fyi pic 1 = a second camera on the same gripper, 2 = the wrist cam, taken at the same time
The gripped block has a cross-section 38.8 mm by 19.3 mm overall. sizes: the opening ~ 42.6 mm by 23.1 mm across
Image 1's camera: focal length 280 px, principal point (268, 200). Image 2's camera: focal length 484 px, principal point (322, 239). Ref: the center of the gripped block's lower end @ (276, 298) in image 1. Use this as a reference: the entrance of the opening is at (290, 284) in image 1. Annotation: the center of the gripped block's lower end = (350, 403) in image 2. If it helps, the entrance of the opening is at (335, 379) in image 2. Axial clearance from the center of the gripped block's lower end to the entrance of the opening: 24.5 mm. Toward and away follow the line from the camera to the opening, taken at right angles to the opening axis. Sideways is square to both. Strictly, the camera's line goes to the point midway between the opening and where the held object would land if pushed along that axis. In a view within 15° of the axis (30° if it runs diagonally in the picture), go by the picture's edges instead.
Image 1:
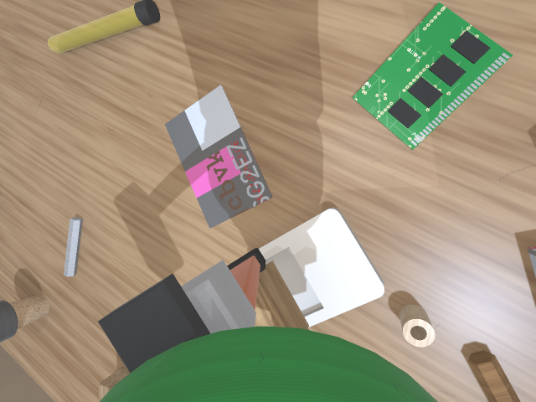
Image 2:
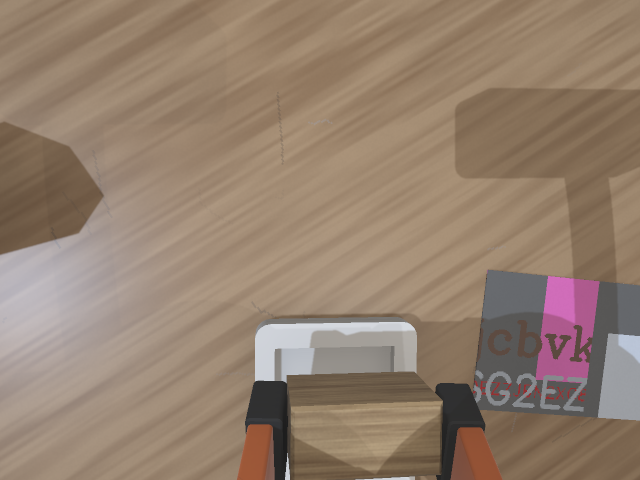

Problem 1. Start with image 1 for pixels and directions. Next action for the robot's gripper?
It's lined up and straight, so slide it straight in.
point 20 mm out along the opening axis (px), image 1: (281, 297)
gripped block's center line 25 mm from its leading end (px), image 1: (259, 320)
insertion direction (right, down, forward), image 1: [0.34, -0.07, 0.94]
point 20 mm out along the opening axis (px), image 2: (344, 400)
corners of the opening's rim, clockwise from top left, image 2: (274, 348), (394, 345), (393, 409), (274, 414)
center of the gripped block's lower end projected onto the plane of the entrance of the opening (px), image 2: (338, 377)
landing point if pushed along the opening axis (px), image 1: (288, 283)
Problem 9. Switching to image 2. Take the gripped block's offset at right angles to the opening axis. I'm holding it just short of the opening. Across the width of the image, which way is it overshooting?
To the right.
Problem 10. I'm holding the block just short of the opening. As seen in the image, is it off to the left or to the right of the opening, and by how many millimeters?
To the right, 1 mm
